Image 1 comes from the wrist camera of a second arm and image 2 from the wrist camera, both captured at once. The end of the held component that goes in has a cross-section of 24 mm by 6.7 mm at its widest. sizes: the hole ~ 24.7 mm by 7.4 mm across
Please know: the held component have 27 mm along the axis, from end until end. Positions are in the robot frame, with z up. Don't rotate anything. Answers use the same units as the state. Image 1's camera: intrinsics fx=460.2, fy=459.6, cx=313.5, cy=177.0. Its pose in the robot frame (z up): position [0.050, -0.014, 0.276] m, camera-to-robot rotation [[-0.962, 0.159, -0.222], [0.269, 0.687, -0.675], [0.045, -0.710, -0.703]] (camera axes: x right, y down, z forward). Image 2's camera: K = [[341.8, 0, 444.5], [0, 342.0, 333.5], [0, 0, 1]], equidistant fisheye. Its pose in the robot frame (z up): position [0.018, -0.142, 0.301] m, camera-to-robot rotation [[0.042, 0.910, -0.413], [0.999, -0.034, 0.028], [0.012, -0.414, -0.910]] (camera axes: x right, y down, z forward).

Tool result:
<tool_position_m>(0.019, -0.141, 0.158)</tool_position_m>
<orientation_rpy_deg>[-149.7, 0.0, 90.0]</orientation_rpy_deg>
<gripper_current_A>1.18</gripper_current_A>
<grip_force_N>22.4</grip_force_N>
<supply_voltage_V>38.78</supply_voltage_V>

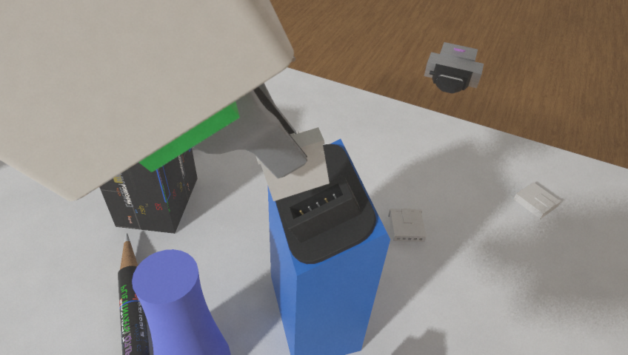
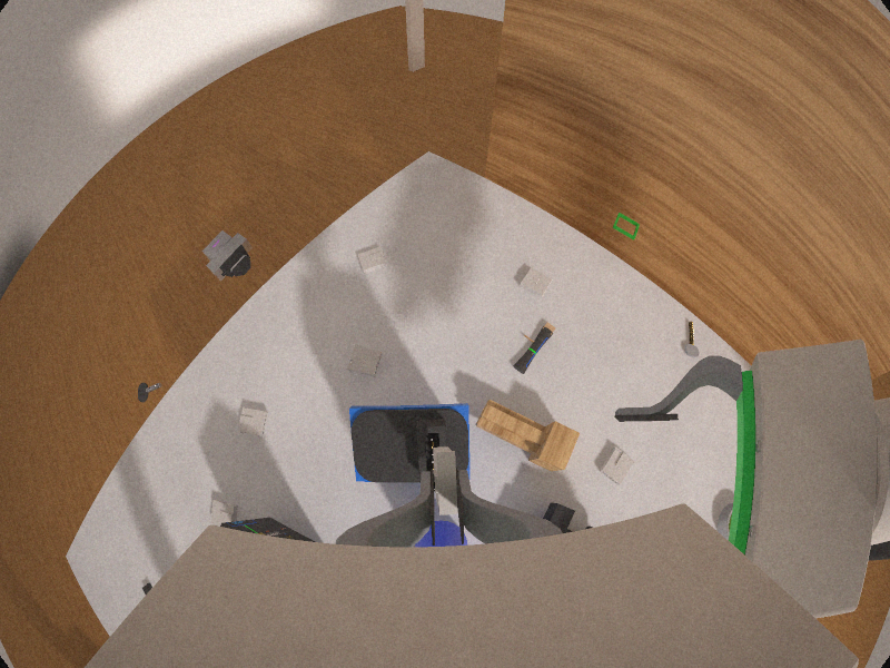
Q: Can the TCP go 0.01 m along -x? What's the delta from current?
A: (-0.010, 0.000, 0.000)
